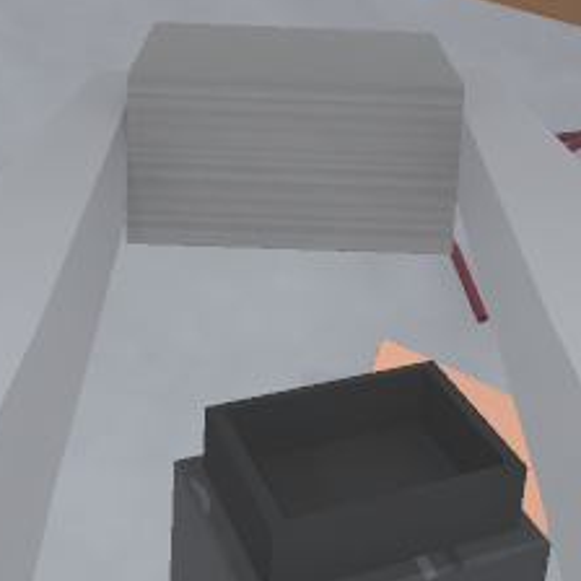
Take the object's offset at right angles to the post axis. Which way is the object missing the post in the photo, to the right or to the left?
It's missing it to the left.

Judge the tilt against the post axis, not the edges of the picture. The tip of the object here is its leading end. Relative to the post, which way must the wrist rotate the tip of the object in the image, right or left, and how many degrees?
Left, 2 degrees

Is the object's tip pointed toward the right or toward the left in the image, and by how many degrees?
Toward the right, 2°

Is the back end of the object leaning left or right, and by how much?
Left, 2°

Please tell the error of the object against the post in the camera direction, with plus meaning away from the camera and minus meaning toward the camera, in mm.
+7 mm

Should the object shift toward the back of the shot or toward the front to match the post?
Toward the front

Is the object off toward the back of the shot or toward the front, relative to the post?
Toward the back

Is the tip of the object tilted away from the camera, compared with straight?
No

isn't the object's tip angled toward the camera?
yes

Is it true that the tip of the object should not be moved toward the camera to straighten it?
Yes

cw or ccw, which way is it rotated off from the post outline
cw

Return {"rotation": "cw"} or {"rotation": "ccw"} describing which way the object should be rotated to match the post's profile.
{"rotation": "ccw"}
